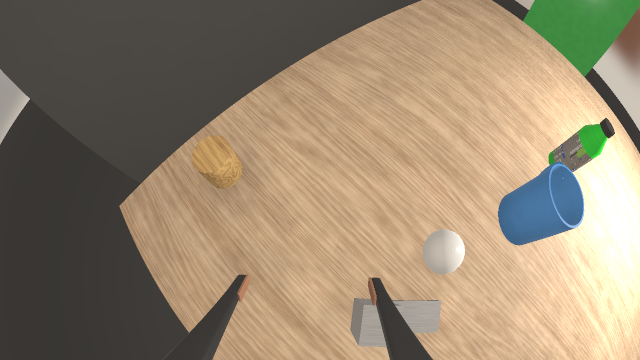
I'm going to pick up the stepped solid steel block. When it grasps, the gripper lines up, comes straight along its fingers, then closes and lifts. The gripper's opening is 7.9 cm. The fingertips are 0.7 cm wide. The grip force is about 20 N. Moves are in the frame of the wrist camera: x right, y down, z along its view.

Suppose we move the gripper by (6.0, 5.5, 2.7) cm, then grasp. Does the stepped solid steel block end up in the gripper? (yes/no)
no
